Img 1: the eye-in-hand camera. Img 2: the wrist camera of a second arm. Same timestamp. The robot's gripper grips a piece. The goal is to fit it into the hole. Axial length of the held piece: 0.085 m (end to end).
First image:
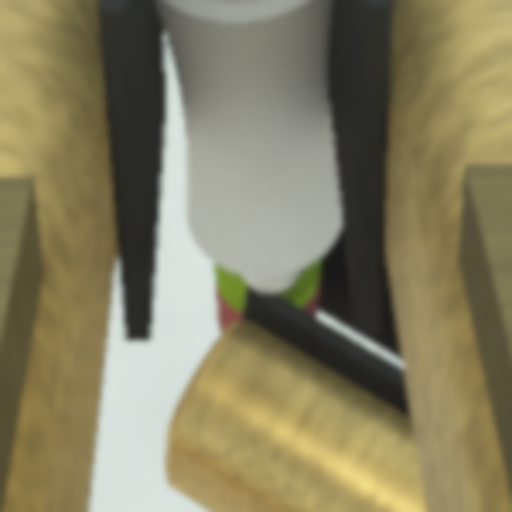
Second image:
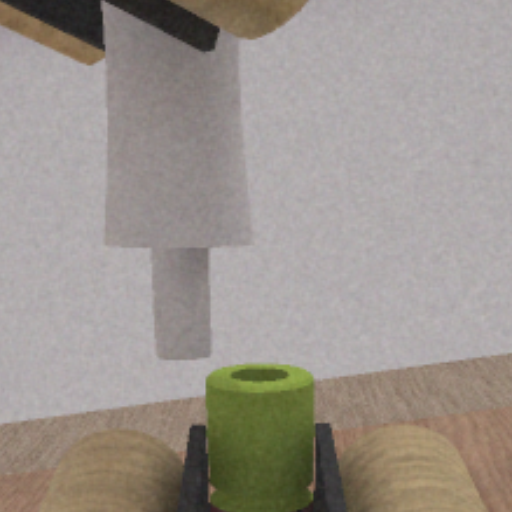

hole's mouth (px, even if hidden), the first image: (266,203)
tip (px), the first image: (270,268)
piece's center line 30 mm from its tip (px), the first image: (250,49)
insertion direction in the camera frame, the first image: [0.00, 0.66, 0.76]
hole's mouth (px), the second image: (259,374)
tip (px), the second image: (183,356)
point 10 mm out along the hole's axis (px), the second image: (257,268)
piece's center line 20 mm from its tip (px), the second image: (174,116)
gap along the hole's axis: 2.9 mm
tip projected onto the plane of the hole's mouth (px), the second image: (185,387)
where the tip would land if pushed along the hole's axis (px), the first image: (270,283)
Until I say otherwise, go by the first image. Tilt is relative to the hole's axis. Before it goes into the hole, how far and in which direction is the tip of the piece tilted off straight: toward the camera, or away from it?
2° toward the camera
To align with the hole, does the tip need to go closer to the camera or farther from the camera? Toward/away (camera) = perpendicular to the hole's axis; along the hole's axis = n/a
farther
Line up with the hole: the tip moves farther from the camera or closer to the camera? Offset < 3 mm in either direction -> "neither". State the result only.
farther
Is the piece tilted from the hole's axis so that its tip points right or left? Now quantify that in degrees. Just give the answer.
right, 3°
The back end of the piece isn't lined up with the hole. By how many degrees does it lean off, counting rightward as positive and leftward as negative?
-3°
